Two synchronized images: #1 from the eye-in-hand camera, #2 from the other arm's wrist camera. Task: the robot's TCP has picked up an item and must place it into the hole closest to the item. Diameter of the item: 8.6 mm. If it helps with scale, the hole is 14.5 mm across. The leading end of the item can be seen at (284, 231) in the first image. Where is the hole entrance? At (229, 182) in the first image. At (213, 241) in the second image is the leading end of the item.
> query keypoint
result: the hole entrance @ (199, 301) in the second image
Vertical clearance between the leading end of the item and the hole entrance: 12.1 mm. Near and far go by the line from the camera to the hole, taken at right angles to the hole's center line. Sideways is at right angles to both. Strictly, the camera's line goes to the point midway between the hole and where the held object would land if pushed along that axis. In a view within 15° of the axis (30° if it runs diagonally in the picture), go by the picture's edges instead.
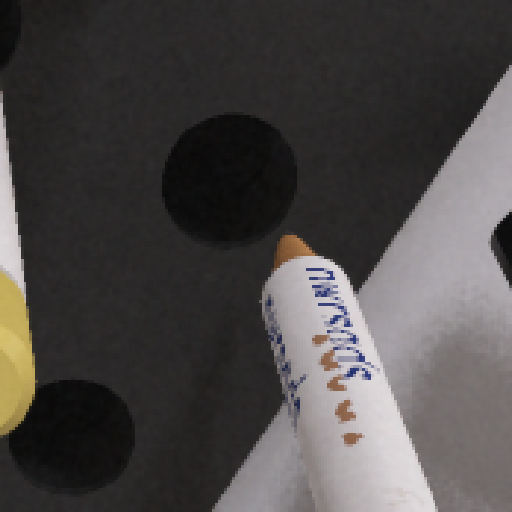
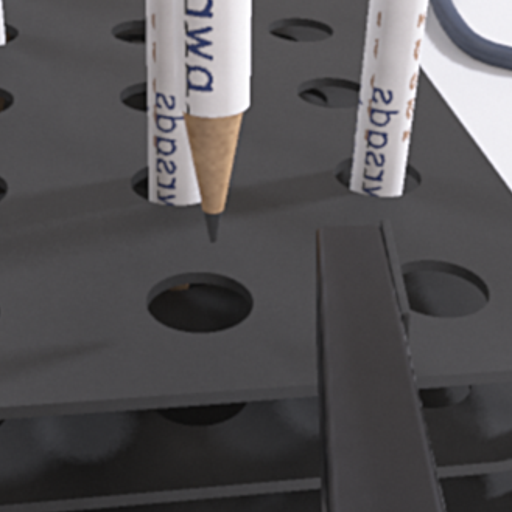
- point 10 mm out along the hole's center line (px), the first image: (242, 214)
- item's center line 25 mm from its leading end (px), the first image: (315, 326)
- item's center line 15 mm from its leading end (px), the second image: (212, 131)
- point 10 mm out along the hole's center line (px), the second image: (200, 238)
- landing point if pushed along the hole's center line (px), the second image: (211, 318)
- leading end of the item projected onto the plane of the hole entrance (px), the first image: (266, 192)
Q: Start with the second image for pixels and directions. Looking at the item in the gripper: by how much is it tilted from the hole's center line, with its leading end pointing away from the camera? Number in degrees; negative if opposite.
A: -2
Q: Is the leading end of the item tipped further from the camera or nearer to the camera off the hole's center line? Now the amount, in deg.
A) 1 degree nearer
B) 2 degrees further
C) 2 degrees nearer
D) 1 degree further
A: C
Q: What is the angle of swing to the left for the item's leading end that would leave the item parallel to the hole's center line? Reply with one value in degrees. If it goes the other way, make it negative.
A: 1
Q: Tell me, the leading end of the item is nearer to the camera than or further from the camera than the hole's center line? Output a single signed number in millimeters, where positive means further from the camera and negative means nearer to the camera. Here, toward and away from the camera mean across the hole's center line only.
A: -4
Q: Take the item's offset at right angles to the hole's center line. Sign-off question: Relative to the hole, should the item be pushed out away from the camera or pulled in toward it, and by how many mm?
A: Out away from the camera, 4 mm
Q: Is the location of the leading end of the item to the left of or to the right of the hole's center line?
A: right
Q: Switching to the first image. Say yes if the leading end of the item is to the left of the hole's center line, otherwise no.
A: no
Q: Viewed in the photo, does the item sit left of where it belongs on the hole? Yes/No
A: No
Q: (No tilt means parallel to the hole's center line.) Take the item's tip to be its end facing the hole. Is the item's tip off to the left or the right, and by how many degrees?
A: The right, 2°
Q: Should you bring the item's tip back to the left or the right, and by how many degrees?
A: The left, 2°
